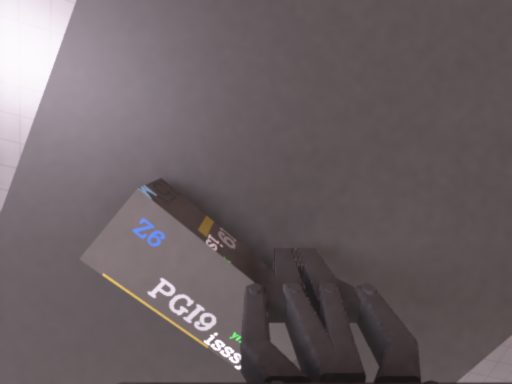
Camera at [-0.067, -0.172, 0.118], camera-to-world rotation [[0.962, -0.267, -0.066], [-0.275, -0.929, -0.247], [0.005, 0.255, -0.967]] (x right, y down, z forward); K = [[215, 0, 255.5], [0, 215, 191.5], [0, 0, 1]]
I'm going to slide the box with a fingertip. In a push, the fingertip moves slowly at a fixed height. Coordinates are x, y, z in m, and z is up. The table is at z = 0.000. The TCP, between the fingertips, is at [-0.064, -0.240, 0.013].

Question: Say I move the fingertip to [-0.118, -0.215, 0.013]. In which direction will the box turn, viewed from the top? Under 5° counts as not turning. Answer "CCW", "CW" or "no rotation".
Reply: CCW

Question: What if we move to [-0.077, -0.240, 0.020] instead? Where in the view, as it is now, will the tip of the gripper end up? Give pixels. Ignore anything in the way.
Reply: [271, 269]

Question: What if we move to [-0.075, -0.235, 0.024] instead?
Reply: [274, 265]
